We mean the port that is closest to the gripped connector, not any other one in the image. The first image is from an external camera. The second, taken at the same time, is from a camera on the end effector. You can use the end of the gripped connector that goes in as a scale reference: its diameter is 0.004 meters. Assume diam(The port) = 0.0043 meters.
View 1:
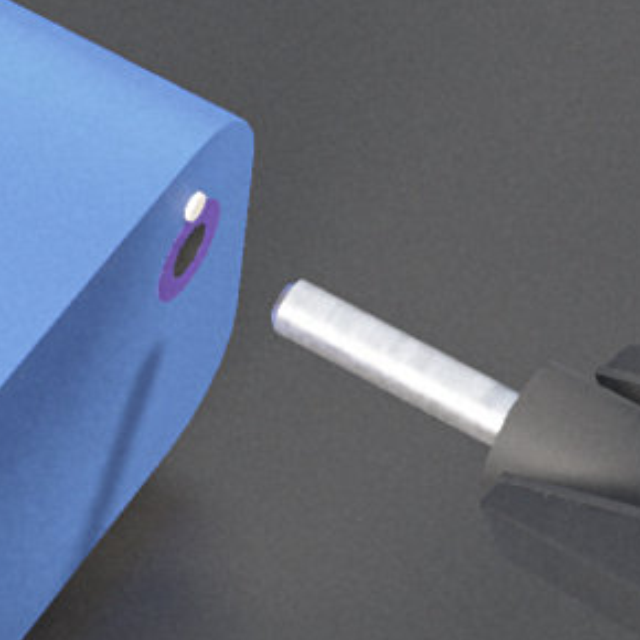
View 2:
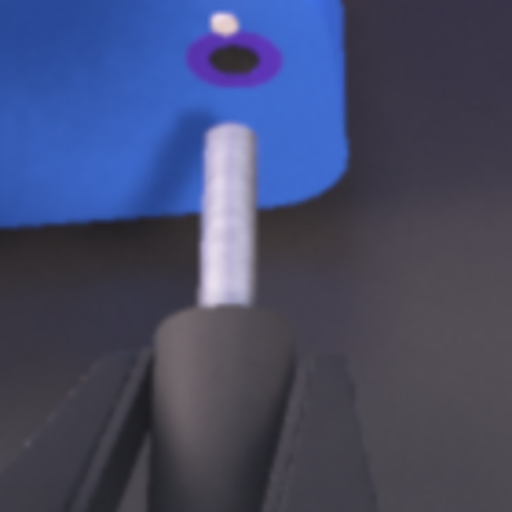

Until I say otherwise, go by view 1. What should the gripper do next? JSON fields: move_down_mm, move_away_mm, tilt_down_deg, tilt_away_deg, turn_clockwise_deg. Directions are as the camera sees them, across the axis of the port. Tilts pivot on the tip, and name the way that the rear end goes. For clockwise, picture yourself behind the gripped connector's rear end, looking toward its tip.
{"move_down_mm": -0.1, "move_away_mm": 0.0, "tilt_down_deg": 0, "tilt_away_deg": 0, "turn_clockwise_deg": 0}
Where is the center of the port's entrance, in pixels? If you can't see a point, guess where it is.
(188, 250)
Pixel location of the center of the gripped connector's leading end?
(282, 301)
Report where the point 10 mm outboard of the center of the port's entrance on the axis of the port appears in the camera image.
(314, 317)
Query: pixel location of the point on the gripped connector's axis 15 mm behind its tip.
(476, 404)
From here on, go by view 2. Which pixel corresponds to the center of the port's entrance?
(234, 60)
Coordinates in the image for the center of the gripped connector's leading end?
(232, 133)
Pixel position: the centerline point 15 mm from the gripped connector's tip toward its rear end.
(228, 297)
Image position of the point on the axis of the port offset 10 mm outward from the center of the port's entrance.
(232, 158)
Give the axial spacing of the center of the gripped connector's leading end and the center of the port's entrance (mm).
7.5
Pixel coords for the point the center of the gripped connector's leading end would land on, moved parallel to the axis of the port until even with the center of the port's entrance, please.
(233, 60)
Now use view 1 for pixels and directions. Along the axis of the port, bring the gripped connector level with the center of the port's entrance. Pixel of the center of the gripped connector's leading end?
(188, 251)
